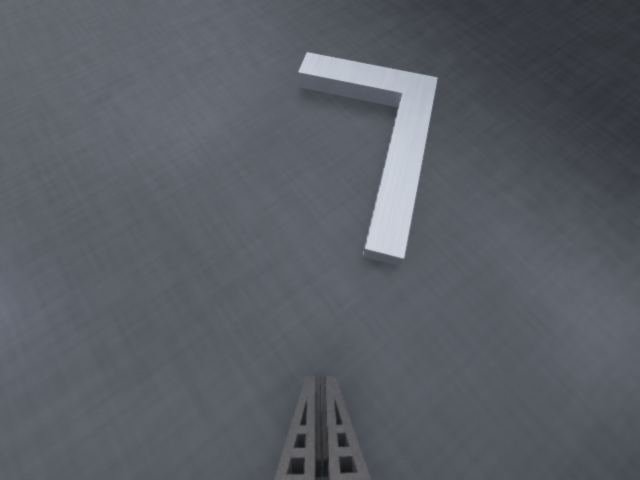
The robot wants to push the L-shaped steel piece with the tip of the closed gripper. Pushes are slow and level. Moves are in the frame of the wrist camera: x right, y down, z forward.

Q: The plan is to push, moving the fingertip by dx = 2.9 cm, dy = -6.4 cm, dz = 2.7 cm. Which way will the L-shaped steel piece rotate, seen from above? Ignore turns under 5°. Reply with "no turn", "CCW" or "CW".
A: no turn

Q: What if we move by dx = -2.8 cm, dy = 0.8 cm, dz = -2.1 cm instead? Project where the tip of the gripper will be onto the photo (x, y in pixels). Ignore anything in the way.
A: (240, 433)
